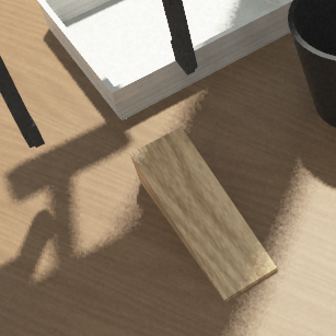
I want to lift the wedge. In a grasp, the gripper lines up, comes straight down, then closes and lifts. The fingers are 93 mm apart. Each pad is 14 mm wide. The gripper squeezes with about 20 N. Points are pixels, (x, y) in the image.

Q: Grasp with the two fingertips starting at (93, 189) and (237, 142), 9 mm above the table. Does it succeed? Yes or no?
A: Yes
